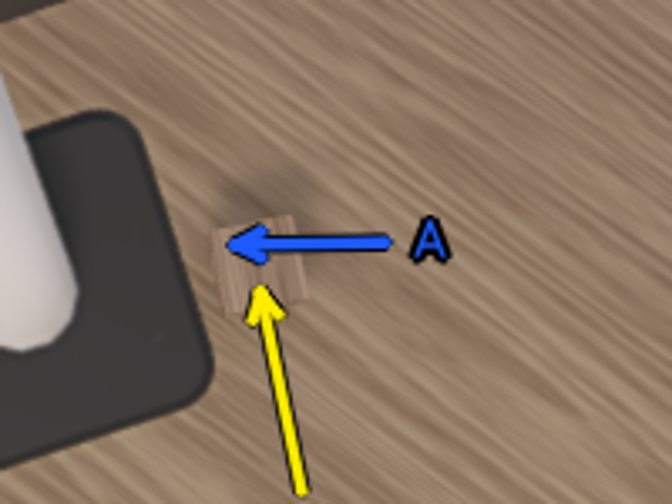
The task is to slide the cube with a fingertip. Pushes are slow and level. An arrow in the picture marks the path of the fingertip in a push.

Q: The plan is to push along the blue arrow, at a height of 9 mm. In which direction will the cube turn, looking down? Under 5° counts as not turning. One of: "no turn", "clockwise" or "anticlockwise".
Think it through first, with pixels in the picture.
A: The push goes from (385, 242) to (235, 245).
In the picture, it goes mostly left.
The center of mass is at (257, 268).
The push's line passes above the center of mass.
Pushing left, above the center of mass, turns it counterclockwise.
Answer: anticlockwise
